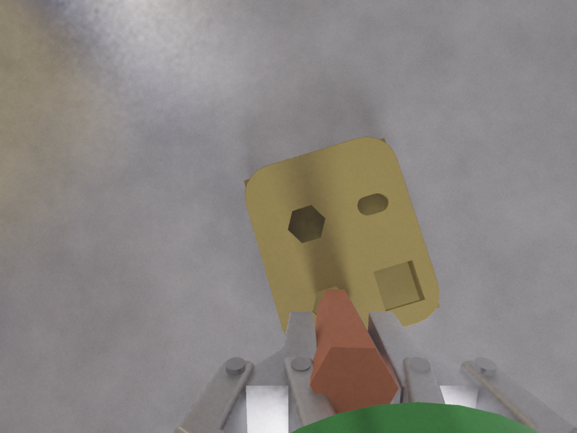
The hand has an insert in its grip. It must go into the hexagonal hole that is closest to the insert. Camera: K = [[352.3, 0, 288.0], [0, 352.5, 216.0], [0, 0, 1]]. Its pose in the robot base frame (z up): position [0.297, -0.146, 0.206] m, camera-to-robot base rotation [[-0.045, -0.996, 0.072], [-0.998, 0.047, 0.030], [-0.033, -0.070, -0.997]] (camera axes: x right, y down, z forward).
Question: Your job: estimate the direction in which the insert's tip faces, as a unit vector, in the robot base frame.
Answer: [-0.02, -0.06, -1.00]
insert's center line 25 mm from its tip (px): (337, 314)
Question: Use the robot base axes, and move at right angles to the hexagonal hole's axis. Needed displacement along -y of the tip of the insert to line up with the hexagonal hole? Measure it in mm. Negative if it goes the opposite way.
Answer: -1.9
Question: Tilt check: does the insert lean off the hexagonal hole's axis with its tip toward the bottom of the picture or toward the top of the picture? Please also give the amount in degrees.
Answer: down, 1°
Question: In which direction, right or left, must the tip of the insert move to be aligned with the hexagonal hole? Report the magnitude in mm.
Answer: left, 1.9 mm
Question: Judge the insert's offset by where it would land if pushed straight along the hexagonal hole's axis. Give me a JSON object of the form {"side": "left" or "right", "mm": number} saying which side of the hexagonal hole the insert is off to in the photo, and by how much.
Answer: {"side": "right", "mm": 1.9}
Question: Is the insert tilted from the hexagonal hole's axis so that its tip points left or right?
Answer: right
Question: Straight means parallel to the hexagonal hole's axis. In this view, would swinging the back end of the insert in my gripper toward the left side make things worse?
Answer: Yes
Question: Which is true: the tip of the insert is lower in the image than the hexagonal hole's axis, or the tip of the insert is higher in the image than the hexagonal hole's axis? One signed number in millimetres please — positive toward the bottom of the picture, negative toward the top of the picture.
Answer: -0.7
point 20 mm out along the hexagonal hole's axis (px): (335, 313)
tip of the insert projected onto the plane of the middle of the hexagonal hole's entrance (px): (335, 304)
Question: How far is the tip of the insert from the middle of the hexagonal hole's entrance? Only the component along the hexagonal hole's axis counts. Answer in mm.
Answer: Can't tell exactly when looking along the axis: about 0 to 9 mm. A look from the side would help.
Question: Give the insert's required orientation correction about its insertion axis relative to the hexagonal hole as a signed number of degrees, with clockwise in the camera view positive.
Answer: -17°
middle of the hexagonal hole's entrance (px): (331, 305)
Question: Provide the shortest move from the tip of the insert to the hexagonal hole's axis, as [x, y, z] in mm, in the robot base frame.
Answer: [-0.6, 1.9, 0.0]
